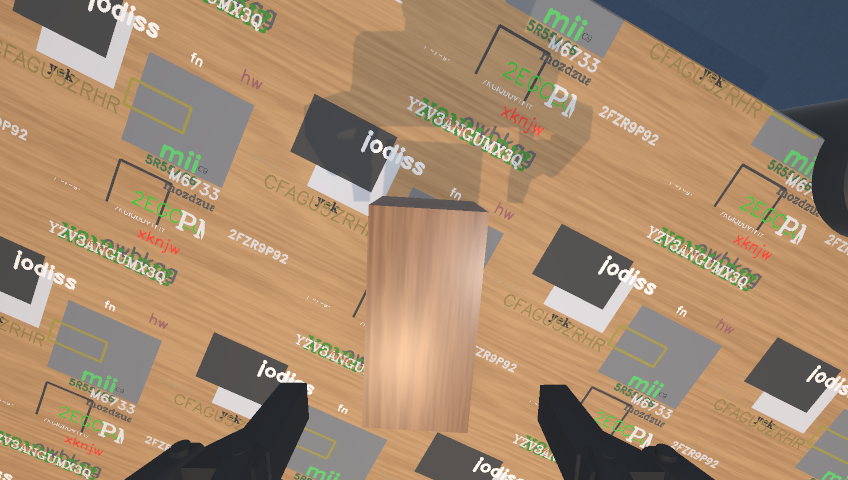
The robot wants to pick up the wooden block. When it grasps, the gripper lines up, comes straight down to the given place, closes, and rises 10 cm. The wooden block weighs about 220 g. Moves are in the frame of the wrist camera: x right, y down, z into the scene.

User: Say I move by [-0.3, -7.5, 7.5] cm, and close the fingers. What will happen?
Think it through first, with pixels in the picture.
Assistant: Open fingertips: [347, 205] and [490, 206]
Their height above the table: 2.3 cm
Way in: clear.
The fingers overlap it by 3.3 cm from their tips.
Width at the pads: 5.6 cm
Once gripped, the pads press on it head-on.
Weight: about 220 g
Center of mass: [421, 305], 5.7 cm horizontally from the middle of where it's gripped
The pads can hold that.
Answer: It's held firmly, and lifts cleanly.

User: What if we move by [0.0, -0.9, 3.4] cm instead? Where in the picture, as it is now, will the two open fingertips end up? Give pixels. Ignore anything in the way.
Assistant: [333, 344] and [513, 346]

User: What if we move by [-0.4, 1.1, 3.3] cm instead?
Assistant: [324, 391] and [505, 393]

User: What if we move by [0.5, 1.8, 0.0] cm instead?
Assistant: [322, 451] and [552, 453]

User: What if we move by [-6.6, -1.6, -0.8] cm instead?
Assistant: [98, 362] and [343, 364]

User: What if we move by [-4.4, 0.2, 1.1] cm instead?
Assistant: [201, 391] and [412, 392]

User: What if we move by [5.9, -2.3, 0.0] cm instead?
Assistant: [478, 333] and [709, 335]

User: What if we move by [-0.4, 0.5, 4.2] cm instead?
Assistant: [328, 370] and [500, 371]

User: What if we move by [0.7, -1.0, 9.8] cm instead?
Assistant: [371, 314] and [499, 315]
